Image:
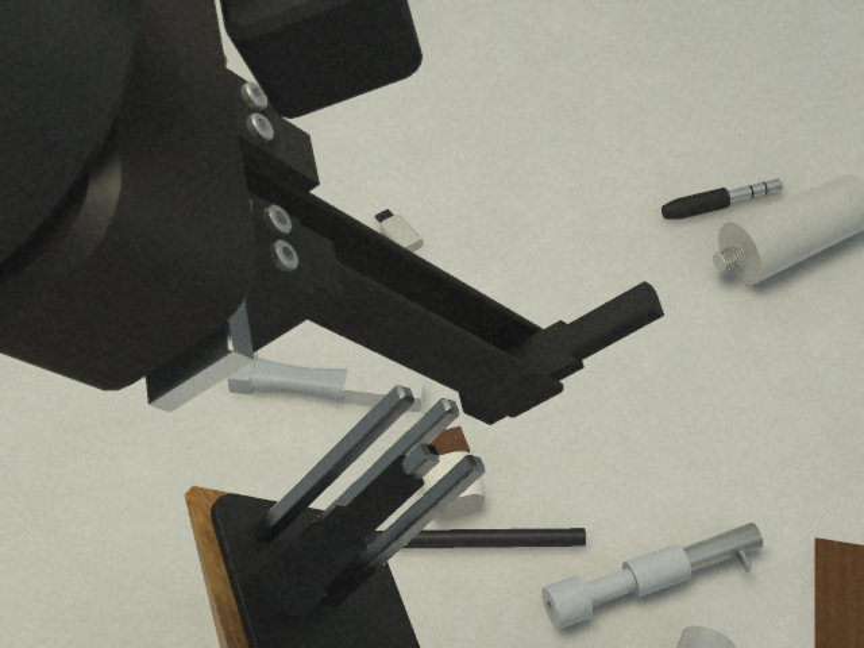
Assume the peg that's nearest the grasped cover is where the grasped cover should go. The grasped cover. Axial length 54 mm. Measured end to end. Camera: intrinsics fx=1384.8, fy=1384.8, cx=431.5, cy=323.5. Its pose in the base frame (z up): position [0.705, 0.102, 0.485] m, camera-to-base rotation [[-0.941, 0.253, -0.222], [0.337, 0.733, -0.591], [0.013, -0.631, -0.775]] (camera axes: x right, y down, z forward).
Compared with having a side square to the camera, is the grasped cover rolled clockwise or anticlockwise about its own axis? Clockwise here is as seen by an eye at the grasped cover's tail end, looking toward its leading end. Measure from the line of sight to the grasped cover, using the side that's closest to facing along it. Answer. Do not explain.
clockwise
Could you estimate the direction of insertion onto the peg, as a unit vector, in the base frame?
[0.67, 0.00, -0.75]
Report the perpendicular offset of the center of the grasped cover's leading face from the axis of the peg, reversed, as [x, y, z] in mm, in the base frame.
[-0.1, -3.0, -0.1]
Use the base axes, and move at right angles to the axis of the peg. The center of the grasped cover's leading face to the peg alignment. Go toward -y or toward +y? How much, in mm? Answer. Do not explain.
-y, 3.0 mm
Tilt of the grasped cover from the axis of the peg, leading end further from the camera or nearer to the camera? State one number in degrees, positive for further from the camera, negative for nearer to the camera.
0
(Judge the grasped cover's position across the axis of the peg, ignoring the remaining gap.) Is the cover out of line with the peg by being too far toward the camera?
Yes
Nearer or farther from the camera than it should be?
nearer
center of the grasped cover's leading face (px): (471, 399)
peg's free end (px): (453, 404)
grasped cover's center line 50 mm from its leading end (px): (639, 306)
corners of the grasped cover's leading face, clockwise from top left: (452, 371), (480, 385), (490, 426), (462, 413)
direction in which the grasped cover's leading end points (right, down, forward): [-0.78, 0.46, 0.43]
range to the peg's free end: 35.3 cm
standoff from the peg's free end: 5.8 mm
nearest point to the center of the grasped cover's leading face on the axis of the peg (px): (467, 390)
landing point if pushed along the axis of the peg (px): (456, 413)
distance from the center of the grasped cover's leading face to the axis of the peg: 3.0 mm
